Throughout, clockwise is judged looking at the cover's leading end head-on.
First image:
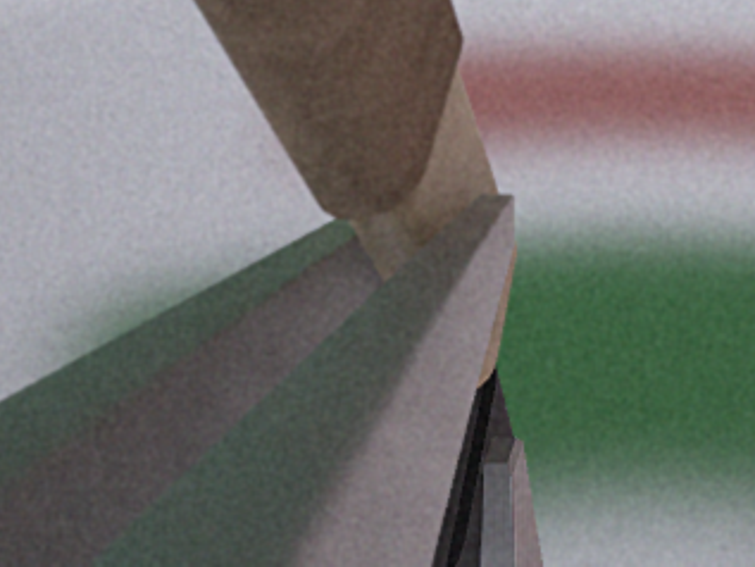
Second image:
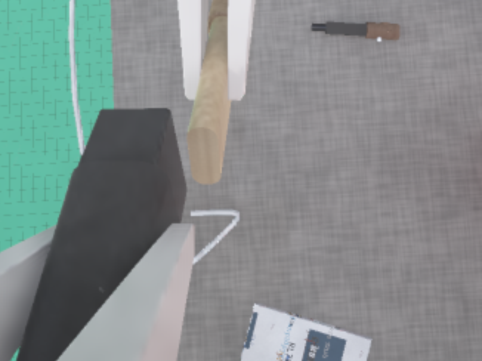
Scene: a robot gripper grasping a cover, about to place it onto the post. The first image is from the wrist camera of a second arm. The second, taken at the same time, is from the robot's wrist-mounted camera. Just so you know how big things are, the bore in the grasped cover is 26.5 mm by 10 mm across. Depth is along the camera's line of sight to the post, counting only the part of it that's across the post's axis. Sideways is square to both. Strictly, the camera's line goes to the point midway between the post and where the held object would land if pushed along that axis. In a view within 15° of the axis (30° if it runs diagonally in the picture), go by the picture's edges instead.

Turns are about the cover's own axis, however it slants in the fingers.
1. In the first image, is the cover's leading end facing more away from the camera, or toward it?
Toward
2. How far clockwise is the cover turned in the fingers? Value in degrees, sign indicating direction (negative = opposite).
0
